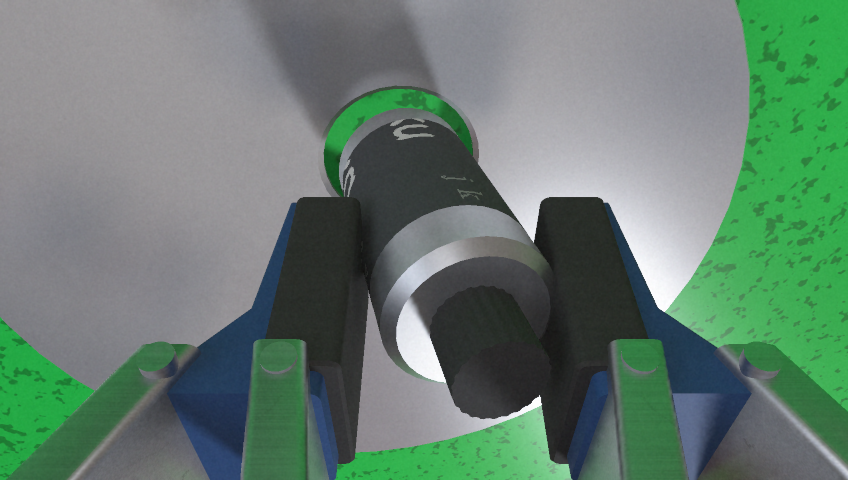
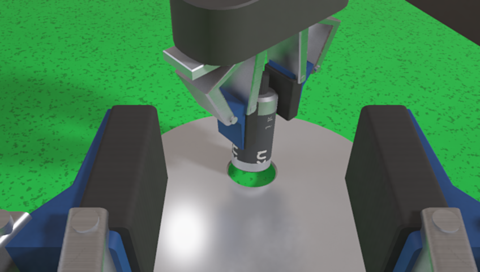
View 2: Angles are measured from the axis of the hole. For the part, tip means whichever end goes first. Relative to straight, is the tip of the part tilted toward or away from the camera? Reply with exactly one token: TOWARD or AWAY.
TOWARD
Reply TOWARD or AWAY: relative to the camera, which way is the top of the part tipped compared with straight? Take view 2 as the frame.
AWAY
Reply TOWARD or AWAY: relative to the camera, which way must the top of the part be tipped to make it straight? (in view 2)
TOWARD
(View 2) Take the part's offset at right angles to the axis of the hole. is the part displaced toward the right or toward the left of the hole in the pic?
toward the left
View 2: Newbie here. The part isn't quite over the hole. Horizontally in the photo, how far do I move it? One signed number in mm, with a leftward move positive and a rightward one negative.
-1 mm
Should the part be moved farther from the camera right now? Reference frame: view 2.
No
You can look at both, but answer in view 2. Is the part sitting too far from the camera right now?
Yes
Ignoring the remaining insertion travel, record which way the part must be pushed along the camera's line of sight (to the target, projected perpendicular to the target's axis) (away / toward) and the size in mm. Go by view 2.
Toward, 1 mm
